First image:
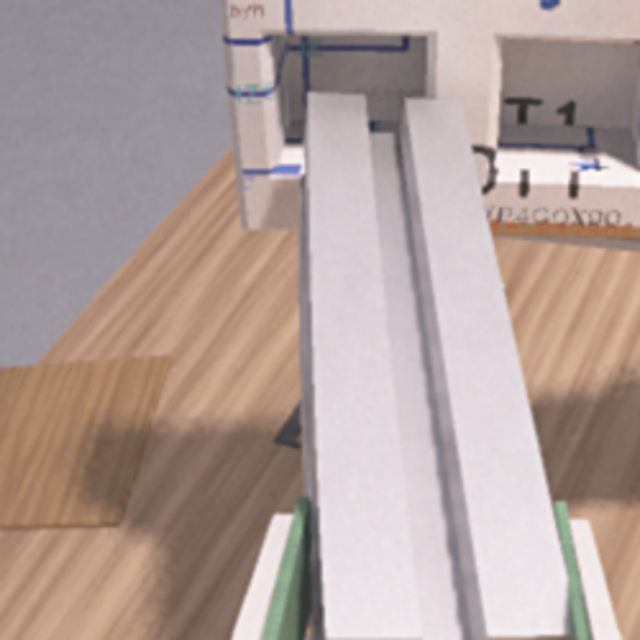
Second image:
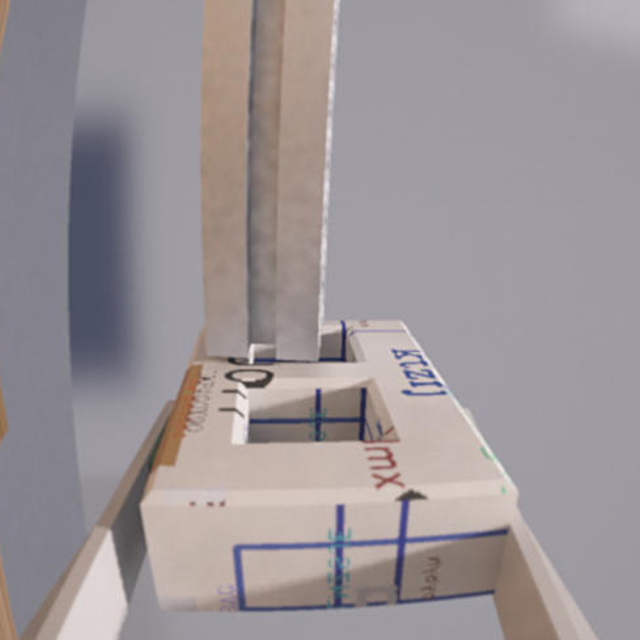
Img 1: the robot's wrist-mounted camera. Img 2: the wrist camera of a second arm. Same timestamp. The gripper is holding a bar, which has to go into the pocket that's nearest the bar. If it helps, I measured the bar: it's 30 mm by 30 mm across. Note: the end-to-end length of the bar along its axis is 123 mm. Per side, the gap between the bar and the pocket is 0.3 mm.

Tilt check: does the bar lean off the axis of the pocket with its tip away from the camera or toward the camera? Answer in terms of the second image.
away
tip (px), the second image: (268, 334)
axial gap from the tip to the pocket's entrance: 4.4 mm
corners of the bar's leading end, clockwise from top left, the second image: (227, 312), (322, 316), (318, 361), (206, 355)

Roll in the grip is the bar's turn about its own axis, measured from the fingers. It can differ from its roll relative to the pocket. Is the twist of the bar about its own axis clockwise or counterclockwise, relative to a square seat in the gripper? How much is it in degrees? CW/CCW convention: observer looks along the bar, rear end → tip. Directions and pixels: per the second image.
clockwise, 6.8°

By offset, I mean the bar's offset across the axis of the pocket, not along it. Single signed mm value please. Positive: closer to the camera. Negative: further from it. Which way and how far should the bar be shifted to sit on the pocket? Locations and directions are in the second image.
-5.9

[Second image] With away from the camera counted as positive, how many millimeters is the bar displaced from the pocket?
-5.9 mm
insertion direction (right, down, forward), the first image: [-0.02, -0.68, 0.73]
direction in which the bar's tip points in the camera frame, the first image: [-0.14, -0.68, 0.72]

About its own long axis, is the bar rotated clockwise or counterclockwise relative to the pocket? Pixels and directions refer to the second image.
clockwise
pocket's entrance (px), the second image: (302, 342)
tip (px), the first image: (376, 160)
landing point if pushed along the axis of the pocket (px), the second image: (268, 349)
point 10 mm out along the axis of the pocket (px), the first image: (344, 133)
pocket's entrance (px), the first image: (349, 106)
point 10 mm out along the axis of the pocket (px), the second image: (302, 310)
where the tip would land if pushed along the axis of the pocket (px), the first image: (378, 149)
